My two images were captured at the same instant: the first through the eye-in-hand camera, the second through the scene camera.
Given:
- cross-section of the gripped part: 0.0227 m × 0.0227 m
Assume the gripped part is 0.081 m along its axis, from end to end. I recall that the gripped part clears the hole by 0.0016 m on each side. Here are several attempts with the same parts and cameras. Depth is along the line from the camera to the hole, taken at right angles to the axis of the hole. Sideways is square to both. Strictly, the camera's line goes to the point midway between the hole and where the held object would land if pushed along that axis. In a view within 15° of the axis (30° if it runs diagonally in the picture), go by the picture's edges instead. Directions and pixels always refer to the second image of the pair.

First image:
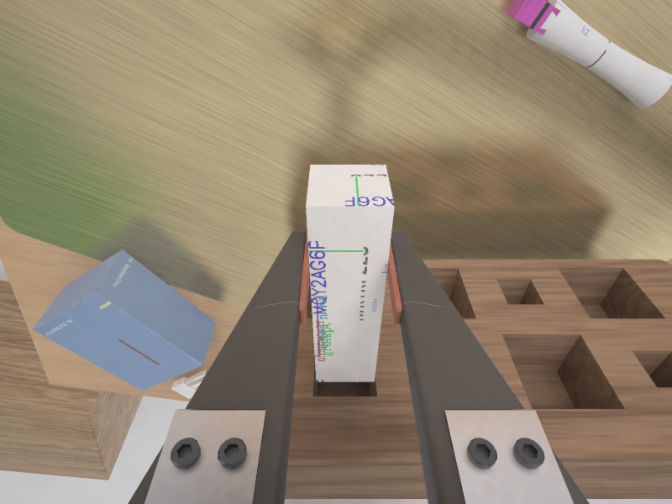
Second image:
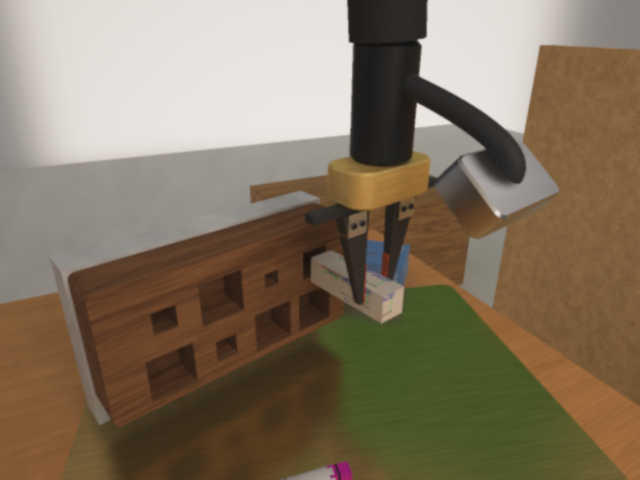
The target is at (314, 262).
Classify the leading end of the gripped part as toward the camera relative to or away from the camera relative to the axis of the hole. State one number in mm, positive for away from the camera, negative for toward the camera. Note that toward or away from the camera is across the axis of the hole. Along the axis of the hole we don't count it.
0.0

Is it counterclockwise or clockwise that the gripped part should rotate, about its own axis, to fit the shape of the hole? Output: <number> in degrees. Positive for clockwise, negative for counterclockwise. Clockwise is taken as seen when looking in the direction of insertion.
0

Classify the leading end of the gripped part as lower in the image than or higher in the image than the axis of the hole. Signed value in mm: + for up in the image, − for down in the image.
0.0

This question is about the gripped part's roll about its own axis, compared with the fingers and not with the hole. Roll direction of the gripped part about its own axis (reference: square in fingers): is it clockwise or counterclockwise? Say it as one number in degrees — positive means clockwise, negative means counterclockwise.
0

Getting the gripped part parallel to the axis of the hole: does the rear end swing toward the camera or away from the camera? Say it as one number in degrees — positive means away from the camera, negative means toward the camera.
0
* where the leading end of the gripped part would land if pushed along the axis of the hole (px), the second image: (314, 262)
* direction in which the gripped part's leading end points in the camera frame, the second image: [-0.65, -0.32, 0.69]

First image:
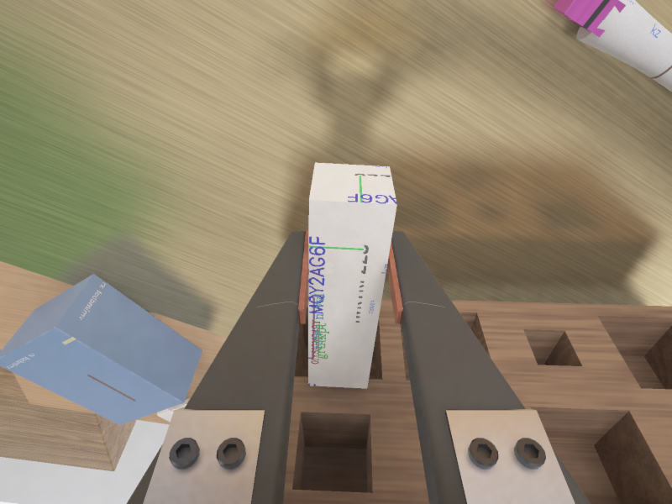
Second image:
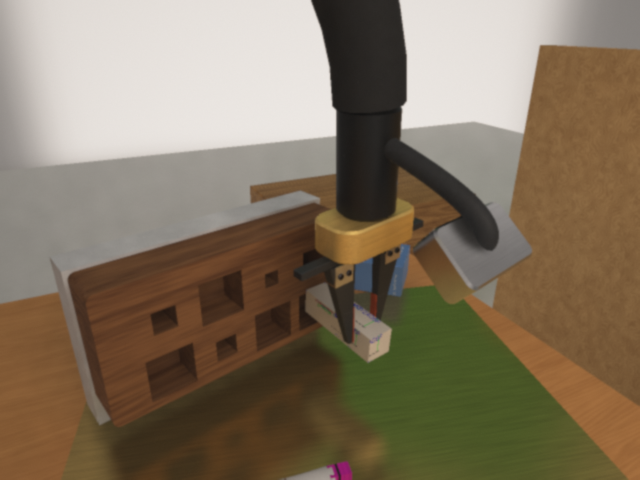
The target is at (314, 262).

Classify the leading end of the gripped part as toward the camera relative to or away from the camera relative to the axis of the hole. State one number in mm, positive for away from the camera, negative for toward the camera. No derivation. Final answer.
+21.6

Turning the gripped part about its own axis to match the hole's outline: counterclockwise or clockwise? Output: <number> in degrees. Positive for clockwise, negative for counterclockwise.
+1

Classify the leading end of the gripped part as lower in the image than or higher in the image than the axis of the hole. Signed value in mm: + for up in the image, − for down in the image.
-25.3

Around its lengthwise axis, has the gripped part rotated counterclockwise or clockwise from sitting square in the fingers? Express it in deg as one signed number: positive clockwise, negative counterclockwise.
+1
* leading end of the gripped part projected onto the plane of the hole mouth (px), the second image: (314, 295)
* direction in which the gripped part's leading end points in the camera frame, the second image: [-0.62, -0.39, 0.69]

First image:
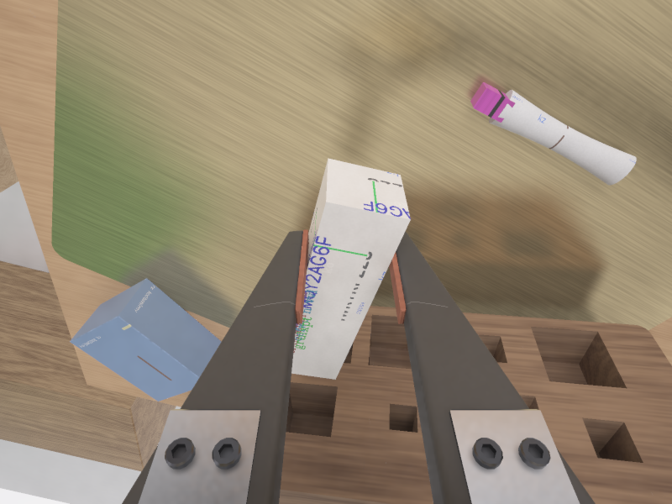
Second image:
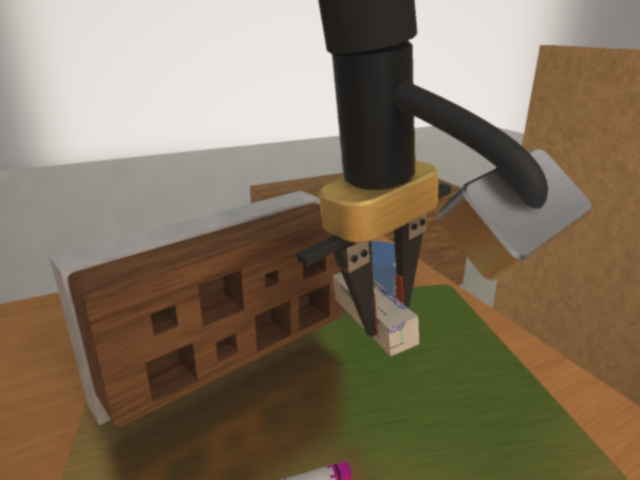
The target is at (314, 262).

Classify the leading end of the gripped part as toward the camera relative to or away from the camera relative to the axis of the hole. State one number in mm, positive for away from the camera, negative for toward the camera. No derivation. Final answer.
-2.8

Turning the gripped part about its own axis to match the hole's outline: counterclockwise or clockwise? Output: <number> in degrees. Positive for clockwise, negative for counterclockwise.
+7

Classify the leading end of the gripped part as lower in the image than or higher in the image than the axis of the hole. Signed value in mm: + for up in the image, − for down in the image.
-2.3

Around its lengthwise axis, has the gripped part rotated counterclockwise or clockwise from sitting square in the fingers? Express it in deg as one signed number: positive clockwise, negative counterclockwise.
0

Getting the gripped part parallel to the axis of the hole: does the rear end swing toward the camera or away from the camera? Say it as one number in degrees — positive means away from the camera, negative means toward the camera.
+13
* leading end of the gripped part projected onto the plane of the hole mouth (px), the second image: (311, 263)
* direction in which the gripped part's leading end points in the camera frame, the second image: [-0.42, -0.36, 0.84]

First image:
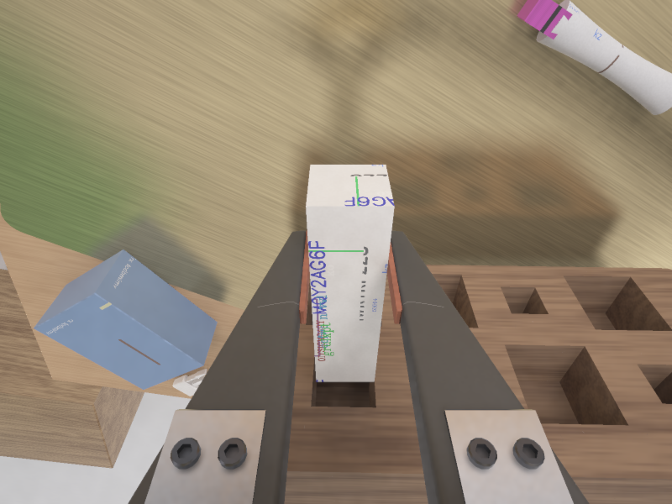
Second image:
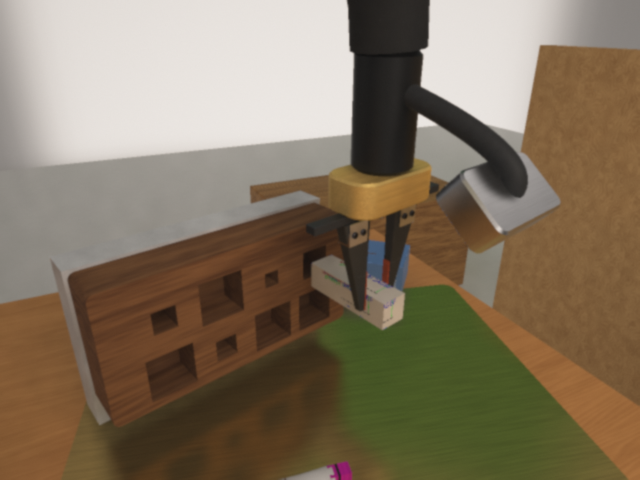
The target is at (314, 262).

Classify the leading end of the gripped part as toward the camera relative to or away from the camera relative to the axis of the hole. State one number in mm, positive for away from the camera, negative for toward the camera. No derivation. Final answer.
+2.1

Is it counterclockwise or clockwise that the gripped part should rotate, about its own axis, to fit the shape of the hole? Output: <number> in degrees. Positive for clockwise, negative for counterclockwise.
+1

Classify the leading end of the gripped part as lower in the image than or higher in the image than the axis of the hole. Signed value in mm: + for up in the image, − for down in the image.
-3.1

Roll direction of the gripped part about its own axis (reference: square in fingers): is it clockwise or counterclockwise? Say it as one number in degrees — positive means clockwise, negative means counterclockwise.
0

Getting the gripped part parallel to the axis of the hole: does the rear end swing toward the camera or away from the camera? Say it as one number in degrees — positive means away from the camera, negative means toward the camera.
-1
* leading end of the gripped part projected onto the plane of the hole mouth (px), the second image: (314, 266)
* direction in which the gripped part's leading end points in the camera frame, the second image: [-0.65, -0.33, 0.68]

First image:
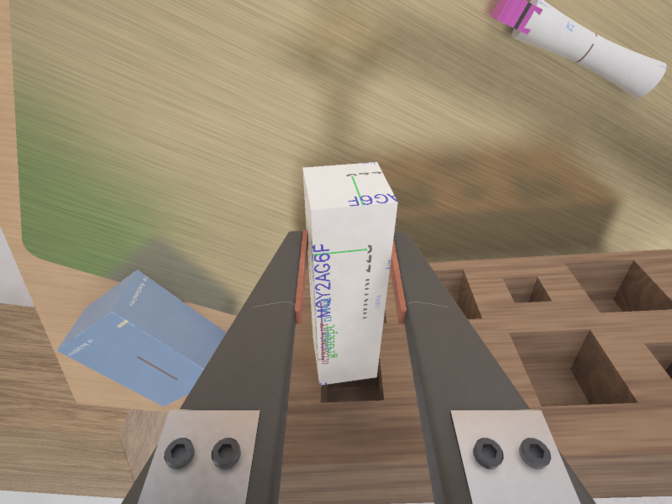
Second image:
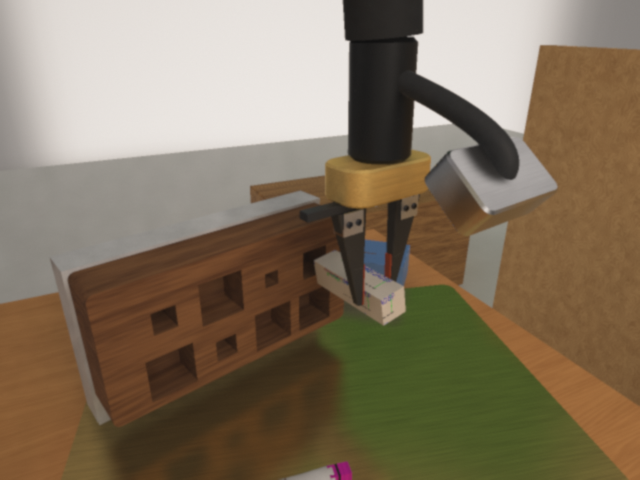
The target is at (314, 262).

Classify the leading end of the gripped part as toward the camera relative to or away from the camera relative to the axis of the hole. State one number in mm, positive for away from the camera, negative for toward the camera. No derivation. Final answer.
+2.0

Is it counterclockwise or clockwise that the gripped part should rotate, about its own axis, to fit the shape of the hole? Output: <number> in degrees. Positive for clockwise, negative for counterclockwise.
+9

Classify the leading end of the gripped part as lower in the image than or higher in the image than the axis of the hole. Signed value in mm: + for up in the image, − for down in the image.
+1.7

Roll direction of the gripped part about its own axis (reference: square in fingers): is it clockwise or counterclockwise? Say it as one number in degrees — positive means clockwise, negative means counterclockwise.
-9

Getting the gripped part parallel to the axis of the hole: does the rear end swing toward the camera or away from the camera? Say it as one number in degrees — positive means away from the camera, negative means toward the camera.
+4
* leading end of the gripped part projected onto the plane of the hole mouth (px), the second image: (317, 261)
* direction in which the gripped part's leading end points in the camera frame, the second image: [-0.59, -0.31, 0.74]
